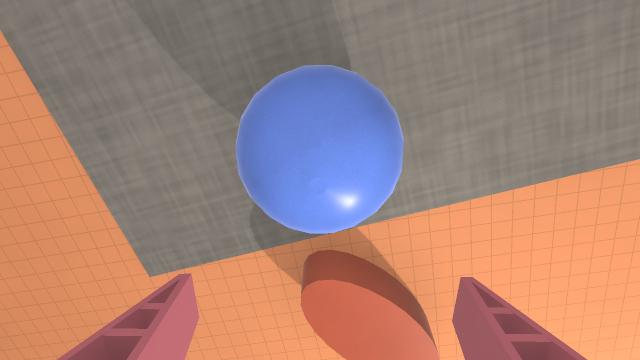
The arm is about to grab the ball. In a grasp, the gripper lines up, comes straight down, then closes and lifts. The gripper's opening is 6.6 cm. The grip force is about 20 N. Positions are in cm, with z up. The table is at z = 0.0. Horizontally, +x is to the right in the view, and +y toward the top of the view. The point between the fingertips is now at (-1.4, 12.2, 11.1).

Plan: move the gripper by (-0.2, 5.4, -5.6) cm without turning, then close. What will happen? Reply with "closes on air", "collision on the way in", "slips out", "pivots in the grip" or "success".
closes on air

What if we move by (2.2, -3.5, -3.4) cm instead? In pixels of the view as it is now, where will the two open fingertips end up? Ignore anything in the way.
(294, 305) and (471, 308)

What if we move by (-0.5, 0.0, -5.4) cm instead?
(226, 199) and (397, 200)
